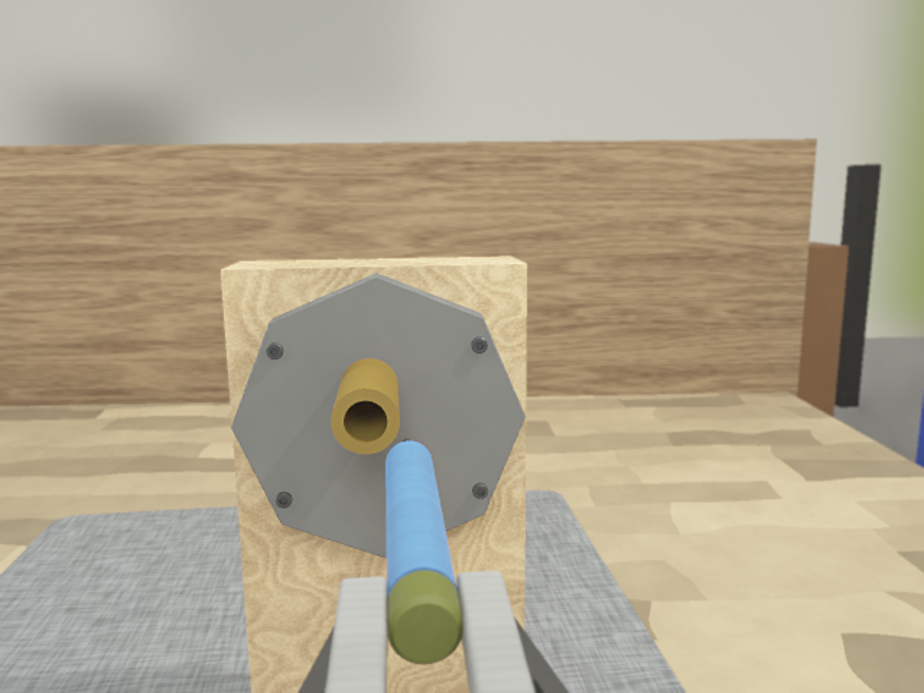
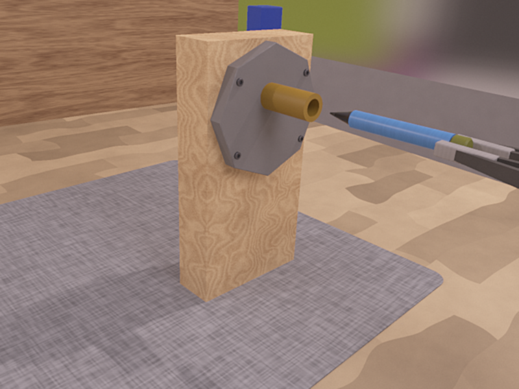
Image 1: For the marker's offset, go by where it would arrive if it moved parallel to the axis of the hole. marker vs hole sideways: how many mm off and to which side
12 mm, right
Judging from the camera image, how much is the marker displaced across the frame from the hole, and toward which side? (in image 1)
12 mm toward the right
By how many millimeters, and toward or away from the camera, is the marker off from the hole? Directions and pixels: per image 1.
4 mm away from the camera.
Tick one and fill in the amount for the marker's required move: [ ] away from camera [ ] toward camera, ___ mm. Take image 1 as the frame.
Toward camera, 4 mm
